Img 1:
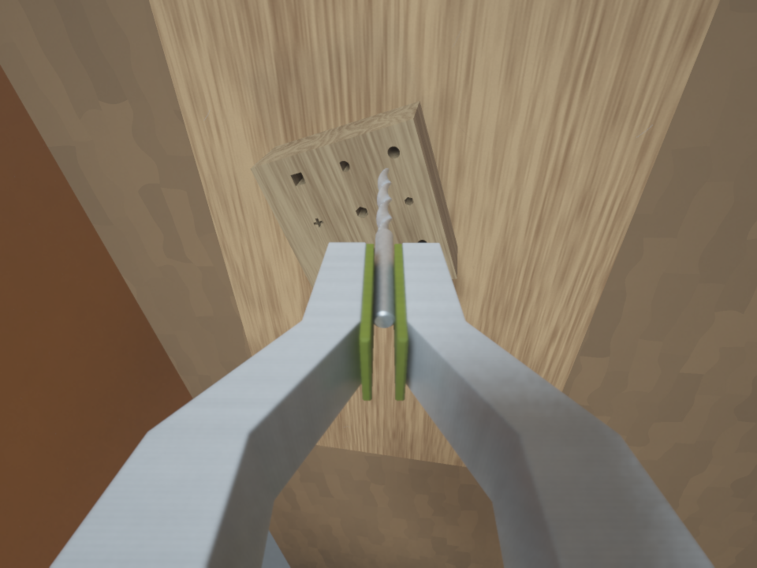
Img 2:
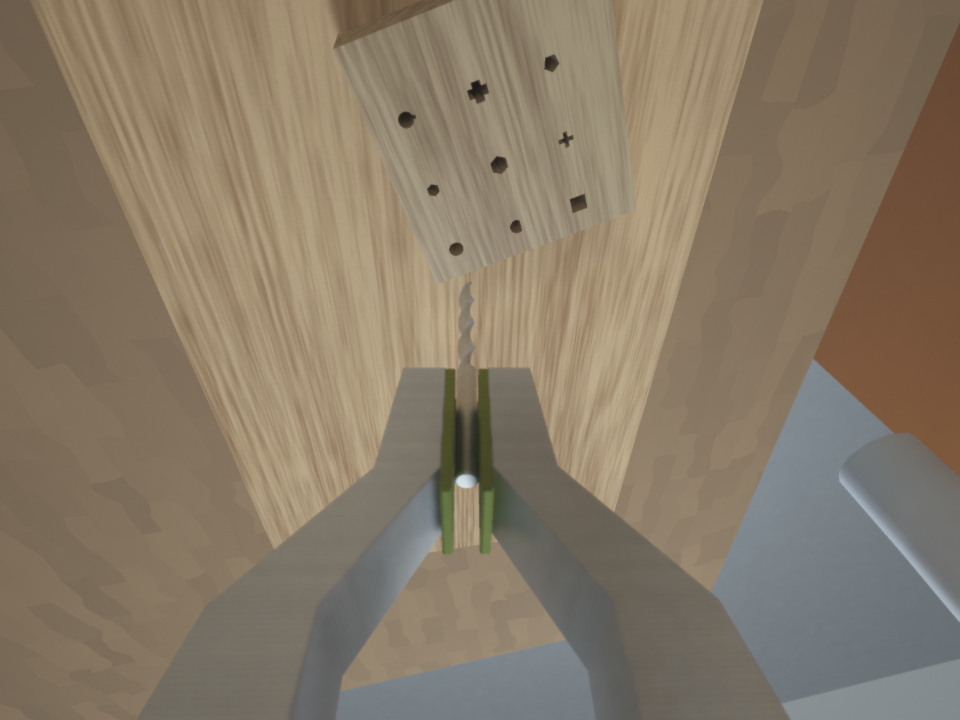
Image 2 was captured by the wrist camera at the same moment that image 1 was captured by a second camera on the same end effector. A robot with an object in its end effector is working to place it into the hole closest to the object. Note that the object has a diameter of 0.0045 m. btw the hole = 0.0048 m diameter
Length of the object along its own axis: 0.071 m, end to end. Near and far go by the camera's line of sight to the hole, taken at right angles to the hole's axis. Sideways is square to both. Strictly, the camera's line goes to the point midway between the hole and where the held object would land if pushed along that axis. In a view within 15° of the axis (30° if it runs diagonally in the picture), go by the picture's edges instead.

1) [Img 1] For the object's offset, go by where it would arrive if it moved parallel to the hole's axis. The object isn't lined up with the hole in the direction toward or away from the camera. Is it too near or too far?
Too near
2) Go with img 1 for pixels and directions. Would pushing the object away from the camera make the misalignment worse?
No
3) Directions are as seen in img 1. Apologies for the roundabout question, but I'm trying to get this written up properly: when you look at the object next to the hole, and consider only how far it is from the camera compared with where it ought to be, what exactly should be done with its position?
Move it farther from the camera
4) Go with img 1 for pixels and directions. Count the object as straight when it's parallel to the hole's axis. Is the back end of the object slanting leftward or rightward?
It slants rightward.
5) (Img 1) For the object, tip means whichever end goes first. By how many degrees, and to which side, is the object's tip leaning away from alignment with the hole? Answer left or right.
9 degrees, left
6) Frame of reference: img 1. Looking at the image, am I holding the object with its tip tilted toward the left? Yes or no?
Yes
